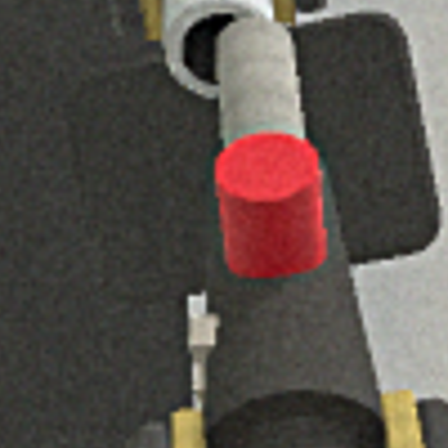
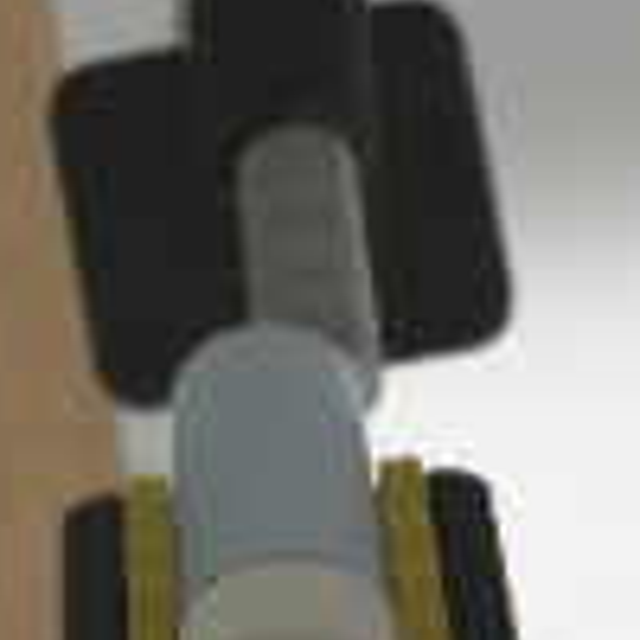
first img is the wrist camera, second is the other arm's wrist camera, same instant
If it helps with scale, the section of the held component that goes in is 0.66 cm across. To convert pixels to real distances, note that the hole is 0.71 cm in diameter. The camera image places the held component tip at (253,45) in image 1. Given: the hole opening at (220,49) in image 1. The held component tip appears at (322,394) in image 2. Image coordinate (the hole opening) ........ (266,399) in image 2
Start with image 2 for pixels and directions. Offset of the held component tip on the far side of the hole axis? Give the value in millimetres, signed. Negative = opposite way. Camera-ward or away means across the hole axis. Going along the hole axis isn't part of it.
1

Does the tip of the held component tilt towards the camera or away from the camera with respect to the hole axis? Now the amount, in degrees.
11.7° away

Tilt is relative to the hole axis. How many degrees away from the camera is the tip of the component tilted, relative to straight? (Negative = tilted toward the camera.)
11.7°

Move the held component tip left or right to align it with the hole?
Left
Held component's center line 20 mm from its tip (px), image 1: (270,202)
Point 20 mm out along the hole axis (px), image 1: (228,164)
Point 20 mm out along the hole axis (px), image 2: (248,205)
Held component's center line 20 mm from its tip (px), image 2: (293,145)
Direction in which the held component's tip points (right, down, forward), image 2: [0.01, 0.65, -0.76]
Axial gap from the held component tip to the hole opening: 1 mm
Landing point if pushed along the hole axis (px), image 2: (323,402)
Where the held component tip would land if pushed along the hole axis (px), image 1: (253,41)
